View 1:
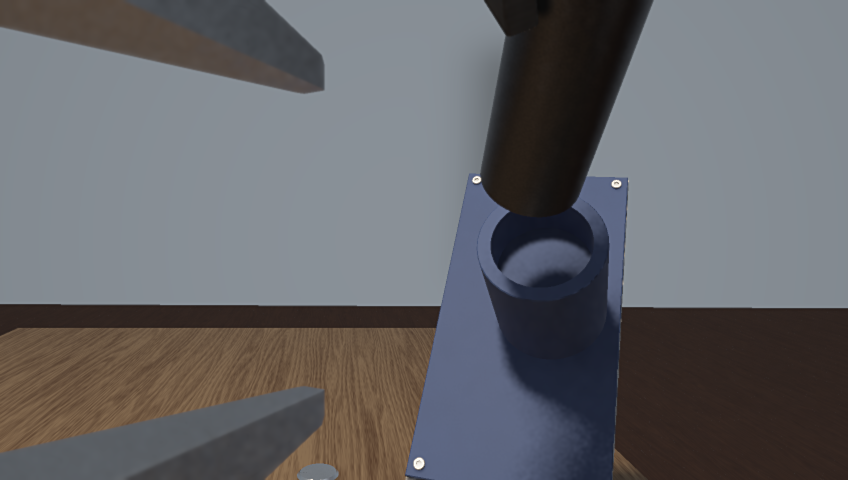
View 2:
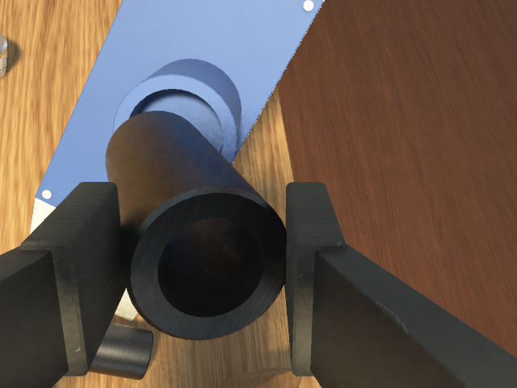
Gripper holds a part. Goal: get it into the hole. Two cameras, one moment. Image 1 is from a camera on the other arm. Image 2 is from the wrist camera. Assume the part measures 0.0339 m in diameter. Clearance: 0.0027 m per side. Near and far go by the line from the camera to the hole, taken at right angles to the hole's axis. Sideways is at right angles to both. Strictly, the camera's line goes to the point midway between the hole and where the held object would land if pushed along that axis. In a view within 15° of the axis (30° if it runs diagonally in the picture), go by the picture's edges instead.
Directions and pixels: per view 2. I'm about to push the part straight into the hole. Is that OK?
Not yet. Tilt the part's tail end 14° to the left and 10° away from the viewer, pivoting on its leading end. Then push it straight in.
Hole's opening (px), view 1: (541, 242)
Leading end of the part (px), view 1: (530, 178)
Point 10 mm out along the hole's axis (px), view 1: (539, 228)
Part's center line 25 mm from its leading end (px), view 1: (546, 121)
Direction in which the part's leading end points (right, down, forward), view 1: [-0.06, 0.62, 0.78]
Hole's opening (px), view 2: (174, 137)
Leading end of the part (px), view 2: (157, 160)
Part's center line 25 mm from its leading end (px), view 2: (168, 182)
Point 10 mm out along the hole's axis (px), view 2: (171, 144)
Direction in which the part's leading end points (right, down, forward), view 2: [-0.30, -0.31, 0.90]
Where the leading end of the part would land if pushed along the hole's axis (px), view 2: (174, 133)
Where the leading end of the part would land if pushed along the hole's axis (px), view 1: (539, 239)
